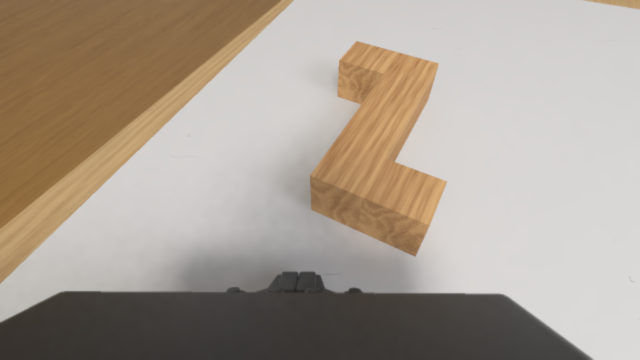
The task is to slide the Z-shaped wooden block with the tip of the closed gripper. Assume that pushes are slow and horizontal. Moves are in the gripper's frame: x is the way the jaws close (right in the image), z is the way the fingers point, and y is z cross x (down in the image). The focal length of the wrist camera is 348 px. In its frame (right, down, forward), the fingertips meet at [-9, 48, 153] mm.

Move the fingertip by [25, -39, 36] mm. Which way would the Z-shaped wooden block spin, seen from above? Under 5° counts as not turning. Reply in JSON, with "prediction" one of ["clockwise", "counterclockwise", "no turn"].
{"prediction": "no turn"}

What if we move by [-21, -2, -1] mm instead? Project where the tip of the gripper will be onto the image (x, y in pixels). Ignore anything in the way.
[250, 284]

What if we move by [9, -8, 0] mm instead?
[319, 270]
